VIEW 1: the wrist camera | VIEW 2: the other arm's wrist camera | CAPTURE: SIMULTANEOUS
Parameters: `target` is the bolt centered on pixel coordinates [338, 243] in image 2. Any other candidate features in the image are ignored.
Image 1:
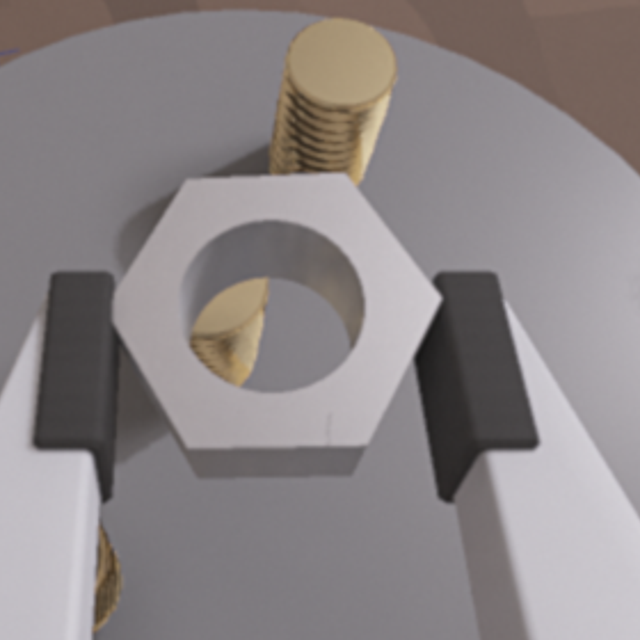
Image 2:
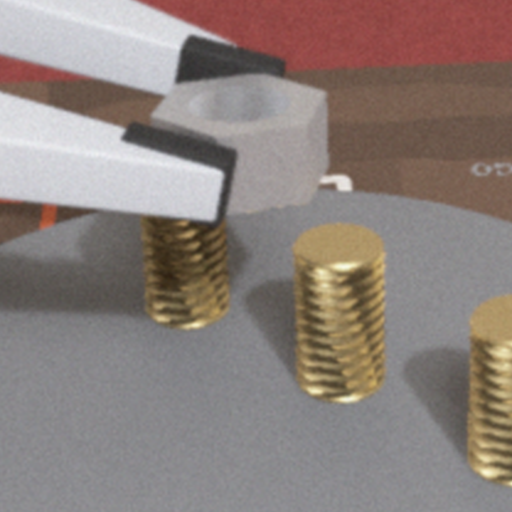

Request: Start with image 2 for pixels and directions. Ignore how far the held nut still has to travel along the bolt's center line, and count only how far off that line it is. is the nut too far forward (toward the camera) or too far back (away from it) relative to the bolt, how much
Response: too far forward, 2.3 mm
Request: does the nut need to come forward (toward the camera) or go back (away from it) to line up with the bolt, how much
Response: back, 2.3 mm
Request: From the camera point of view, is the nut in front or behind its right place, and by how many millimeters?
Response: In front, 2.3 mm
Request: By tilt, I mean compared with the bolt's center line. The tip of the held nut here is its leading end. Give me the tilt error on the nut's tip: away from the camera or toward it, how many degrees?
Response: Toward the camera, 4°
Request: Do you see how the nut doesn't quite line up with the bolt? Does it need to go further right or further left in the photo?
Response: It needs to go further right.
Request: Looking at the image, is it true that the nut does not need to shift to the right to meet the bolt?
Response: No
